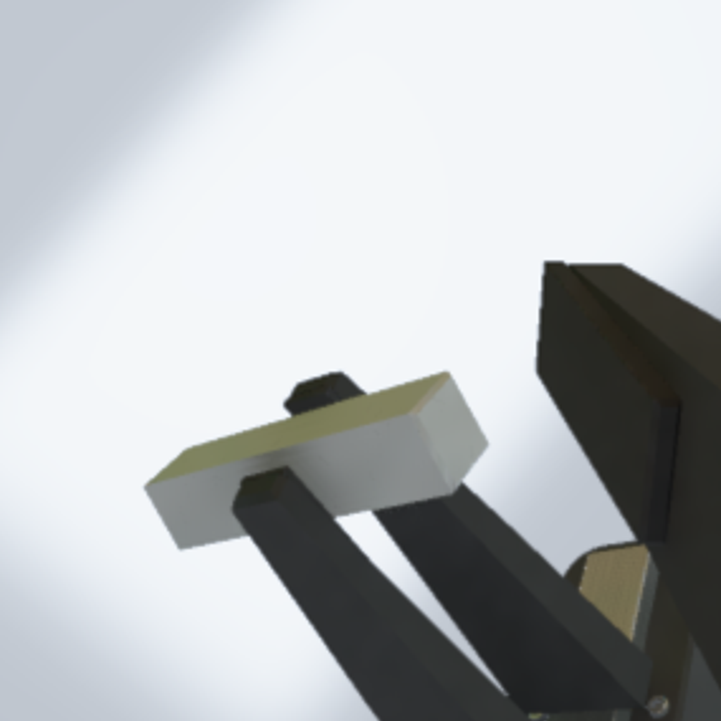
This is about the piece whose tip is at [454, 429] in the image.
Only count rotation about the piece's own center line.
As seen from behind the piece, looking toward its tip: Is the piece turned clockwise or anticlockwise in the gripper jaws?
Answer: Anticlockwise
